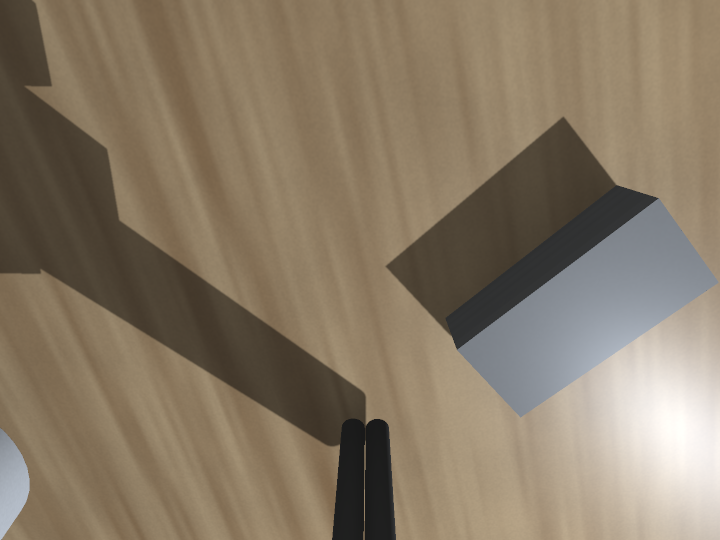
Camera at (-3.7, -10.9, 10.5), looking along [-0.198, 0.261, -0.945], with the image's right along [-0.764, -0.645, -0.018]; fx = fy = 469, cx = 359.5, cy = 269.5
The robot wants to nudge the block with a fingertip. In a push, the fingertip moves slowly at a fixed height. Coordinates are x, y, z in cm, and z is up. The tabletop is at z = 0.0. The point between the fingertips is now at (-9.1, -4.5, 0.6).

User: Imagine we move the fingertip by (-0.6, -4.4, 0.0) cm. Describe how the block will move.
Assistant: It slides along with almost no turn.

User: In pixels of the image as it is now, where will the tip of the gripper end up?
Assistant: (505, 343)
